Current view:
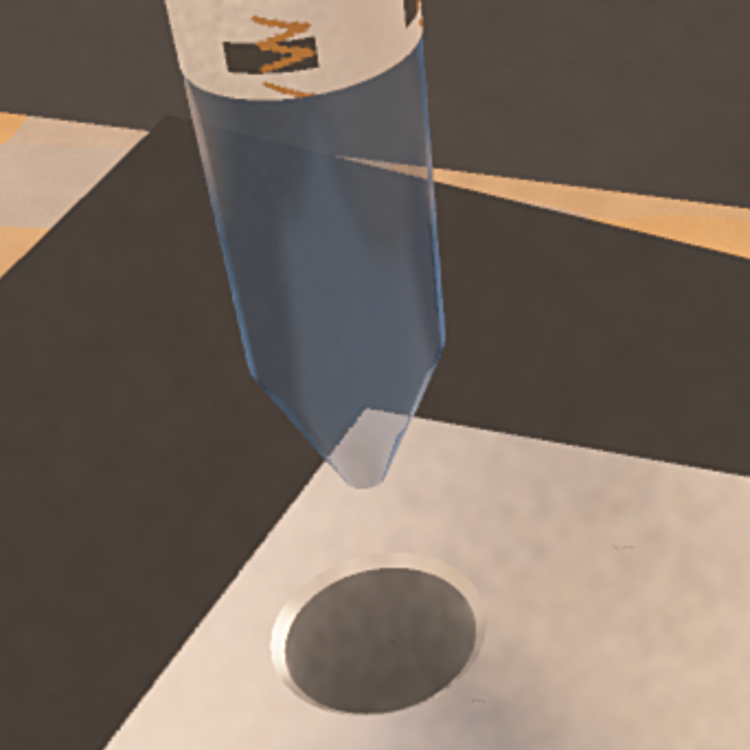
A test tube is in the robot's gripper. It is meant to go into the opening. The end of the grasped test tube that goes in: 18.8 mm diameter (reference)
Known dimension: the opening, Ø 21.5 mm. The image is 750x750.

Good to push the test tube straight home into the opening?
No. Tilt the test tube's tail end 3 deg left and 4 deg farther from the camera, pivoting on its tip. Move the test tube 3 mm left and 6 mm closer to the camera. Then push it straight in.
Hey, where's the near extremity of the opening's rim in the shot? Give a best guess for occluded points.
(394, 703)
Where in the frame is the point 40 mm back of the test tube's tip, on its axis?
(310, 112)
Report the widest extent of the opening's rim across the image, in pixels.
195 px
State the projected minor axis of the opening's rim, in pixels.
143 px
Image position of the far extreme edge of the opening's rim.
(362, 563)
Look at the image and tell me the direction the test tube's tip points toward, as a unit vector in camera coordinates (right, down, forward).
[0.13, 0.70, 0.70]
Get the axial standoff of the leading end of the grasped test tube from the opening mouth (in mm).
17 mm
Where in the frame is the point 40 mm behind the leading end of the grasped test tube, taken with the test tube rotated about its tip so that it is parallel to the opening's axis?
(280, 106)
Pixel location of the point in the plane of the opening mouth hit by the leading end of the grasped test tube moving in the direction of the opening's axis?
(390, 585)
